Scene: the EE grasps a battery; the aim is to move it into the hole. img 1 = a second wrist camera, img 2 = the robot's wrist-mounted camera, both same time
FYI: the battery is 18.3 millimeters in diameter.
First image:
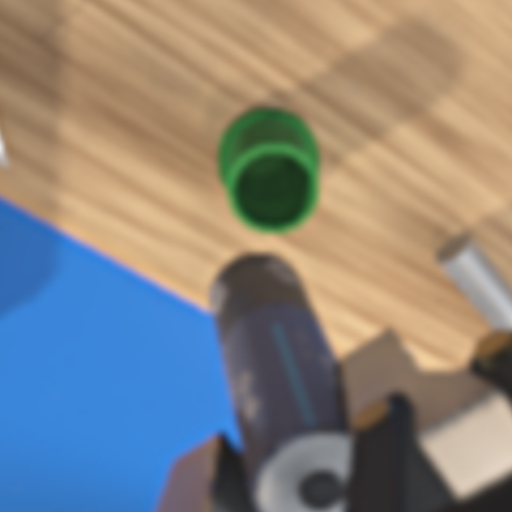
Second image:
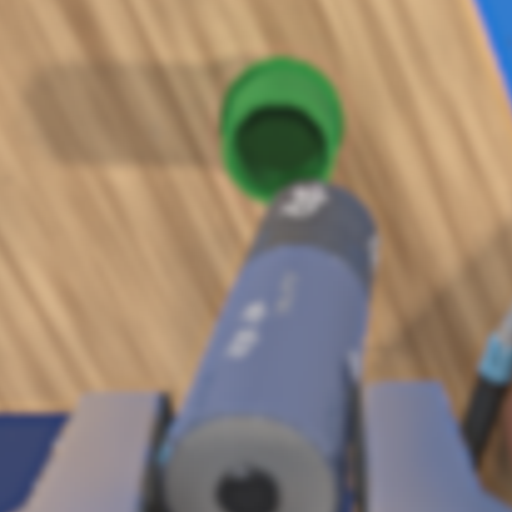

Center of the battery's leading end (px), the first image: (256, 295)
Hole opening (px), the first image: (273, 191)
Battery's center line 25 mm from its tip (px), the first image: (276, 353)
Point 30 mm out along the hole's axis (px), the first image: (283, 244)
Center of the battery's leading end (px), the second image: (318, 239)
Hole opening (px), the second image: (279, 151)
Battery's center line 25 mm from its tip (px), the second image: (298, 311)
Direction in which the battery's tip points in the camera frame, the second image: [0.08, -0.41, 0.91]
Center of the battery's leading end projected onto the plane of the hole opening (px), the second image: (317, 151)
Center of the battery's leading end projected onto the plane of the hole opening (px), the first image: (247, 208)
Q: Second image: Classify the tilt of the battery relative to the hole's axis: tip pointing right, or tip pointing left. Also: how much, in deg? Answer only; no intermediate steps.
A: 6° right
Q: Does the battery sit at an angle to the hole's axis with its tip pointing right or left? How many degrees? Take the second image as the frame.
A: 6° right
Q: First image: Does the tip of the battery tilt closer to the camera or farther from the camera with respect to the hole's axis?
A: Farther
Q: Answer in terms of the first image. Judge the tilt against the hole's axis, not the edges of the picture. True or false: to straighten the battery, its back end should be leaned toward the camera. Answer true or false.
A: false
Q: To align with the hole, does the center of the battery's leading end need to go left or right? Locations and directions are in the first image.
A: Right
